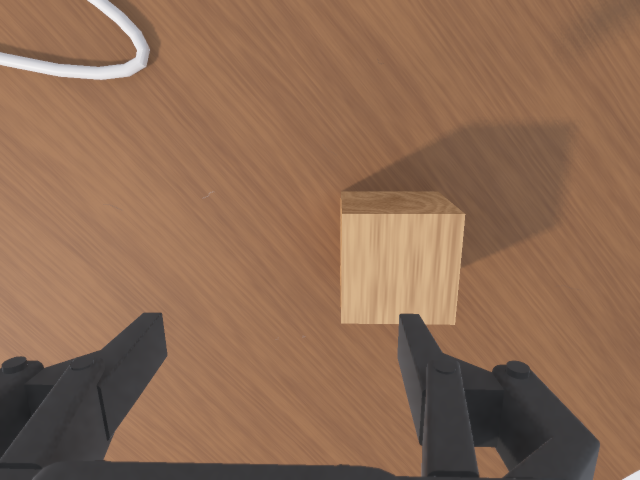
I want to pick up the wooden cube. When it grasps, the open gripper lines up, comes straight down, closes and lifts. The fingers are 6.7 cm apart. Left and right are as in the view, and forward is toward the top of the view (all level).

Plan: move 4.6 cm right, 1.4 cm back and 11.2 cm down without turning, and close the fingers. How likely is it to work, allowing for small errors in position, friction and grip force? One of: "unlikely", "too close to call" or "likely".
likely

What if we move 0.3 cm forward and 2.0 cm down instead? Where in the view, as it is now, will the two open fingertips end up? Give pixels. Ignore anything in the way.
(186, 297) and (390, 298)

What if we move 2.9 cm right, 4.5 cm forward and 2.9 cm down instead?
(273, 166) and (485, 164)

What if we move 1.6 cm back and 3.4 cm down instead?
(203, 327) and (383, 328)

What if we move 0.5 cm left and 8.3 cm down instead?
(221, 246) and (363, 246)

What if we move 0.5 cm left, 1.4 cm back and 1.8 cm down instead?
(174, 345) and (372, 346)

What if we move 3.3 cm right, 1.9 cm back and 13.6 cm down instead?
(307, 250) and (420, 250)

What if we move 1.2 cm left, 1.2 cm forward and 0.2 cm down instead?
(122, 293) and (356, 294)

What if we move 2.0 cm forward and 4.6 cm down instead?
(205, 227) and (384, 227)
